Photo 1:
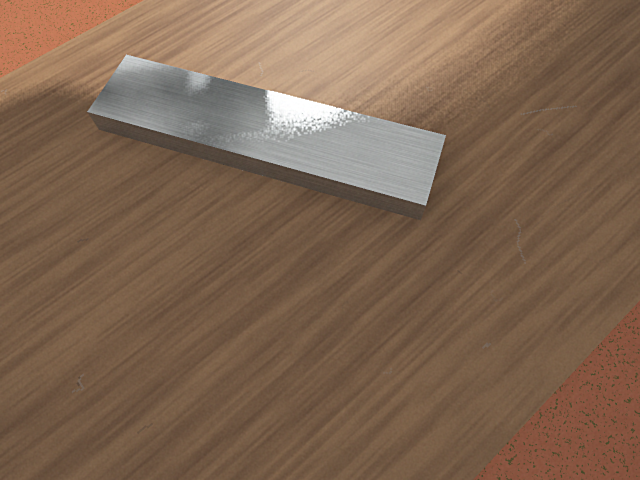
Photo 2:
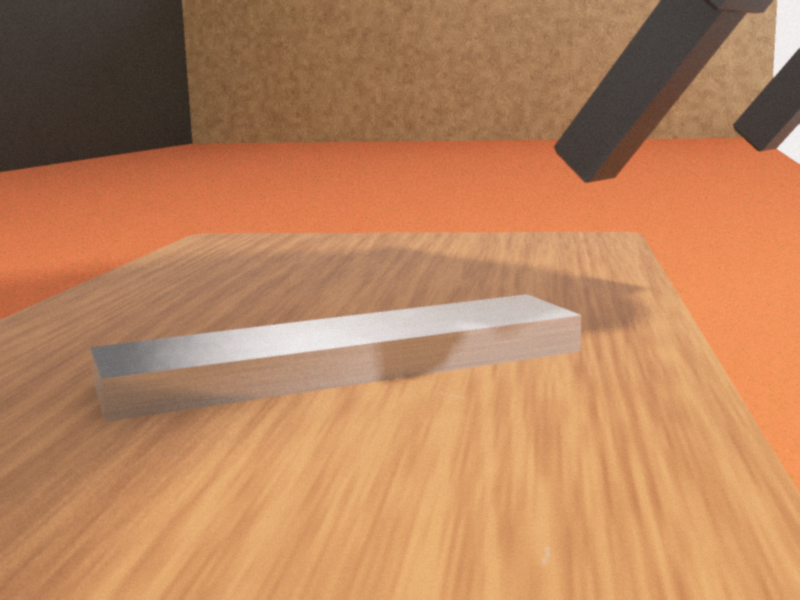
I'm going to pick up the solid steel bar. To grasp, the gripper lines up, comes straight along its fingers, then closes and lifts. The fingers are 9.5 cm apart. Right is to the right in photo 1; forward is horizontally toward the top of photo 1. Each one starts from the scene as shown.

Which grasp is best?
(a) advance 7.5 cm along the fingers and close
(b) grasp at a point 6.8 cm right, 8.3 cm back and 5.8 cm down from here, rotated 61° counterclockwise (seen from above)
(b)

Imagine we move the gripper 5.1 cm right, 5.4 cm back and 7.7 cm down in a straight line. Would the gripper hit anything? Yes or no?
Yes

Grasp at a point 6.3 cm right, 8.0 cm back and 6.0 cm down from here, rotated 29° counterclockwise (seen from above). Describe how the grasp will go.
It slips out of the fingers as they lift.

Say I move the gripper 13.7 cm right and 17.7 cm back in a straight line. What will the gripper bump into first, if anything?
Nothing

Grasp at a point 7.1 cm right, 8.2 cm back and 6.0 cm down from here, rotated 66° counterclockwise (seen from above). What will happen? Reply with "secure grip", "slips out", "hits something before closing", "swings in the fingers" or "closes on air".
secure grip

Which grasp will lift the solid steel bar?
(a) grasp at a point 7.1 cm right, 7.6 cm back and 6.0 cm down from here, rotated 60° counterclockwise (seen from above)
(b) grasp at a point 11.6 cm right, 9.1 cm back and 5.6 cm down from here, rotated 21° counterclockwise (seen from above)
(a)

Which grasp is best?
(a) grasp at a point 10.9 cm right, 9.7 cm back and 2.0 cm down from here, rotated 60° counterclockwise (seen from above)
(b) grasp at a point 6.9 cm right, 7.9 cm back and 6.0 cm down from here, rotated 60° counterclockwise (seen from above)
(b)

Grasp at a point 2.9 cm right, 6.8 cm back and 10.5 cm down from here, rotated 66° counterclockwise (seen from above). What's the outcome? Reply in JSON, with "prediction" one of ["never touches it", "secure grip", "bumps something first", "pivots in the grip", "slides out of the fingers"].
{"prediction": "bumps something first"}

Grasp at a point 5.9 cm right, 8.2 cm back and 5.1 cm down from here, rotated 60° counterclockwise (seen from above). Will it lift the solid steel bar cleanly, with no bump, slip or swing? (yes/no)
no

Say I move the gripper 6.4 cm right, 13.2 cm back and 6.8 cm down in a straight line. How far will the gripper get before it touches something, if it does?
About 12.8 cm
